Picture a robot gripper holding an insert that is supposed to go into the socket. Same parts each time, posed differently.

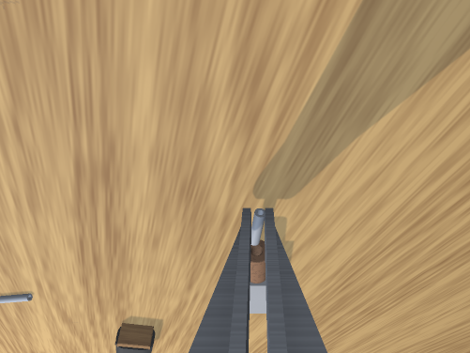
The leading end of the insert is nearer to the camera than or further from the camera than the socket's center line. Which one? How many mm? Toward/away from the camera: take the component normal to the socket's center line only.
further, 2.2 mm

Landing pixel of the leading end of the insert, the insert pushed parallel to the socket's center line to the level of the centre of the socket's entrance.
(254, 247)

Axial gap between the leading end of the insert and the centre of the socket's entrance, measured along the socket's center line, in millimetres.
7.5 mm

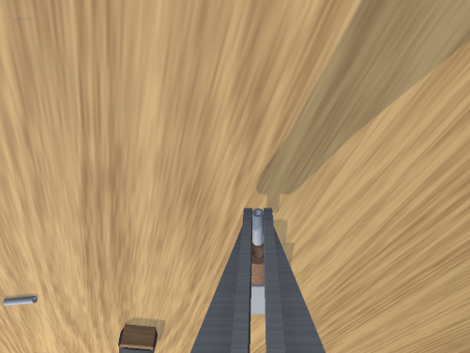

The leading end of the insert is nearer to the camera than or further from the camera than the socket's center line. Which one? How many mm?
further, 0.1 mm

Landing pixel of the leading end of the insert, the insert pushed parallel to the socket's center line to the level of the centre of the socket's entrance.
(257, 252)

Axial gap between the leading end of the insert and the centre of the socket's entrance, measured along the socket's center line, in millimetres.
13.8 mm

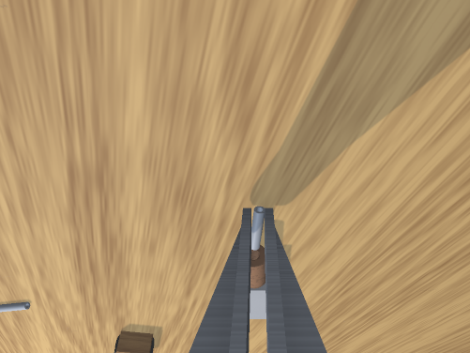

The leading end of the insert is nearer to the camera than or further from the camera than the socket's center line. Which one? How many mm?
further, 1.4 mm

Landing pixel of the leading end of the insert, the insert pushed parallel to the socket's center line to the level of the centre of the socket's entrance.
(254, 252)

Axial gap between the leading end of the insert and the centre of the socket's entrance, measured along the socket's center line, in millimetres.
7.7 mm

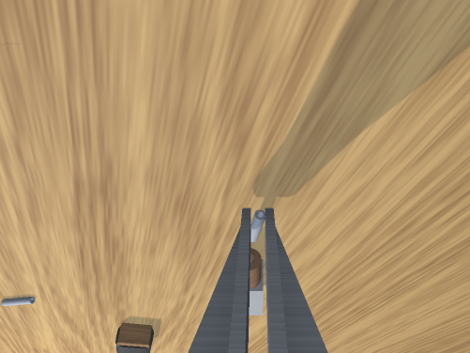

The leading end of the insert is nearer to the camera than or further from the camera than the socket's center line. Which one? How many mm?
further, 3.4 mm

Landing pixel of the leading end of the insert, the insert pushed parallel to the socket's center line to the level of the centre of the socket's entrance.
(252, 254)

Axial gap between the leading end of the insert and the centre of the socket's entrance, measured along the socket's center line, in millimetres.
21.0 mm

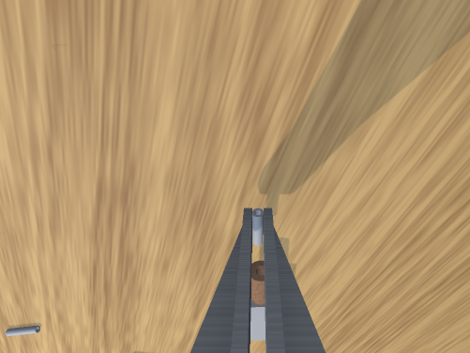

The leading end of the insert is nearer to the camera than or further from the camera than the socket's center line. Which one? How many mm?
further, 2.0 mm

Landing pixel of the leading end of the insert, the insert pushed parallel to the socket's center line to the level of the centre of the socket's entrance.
(258, 268)

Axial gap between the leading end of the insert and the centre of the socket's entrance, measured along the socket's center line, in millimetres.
27.4 mm

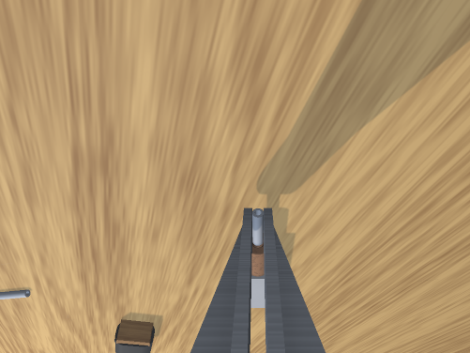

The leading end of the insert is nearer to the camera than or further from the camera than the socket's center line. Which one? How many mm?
nearer, 0.1 mm

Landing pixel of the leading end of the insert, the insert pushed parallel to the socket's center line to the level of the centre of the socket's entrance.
(257, 242)

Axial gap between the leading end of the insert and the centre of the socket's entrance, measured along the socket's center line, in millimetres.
1.7 mm

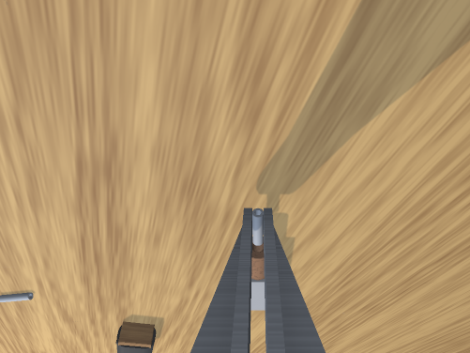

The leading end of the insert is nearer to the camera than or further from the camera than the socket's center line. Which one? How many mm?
0.0 mm

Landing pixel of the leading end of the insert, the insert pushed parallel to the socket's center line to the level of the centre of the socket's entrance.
(257, 246)

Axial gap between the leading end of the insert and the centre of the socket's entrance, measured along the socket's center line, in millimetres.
6.6 mm

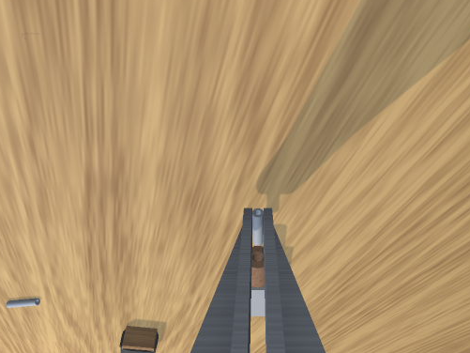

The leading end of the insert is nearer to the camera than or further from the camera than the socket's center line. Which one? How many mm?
nearer, 0.1 mm

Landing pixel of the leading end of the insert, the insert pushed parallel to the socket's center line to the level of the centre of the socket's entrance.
(257, 256)

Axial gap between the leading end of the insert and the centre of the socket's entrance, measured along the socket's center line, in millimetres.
19.1 mm
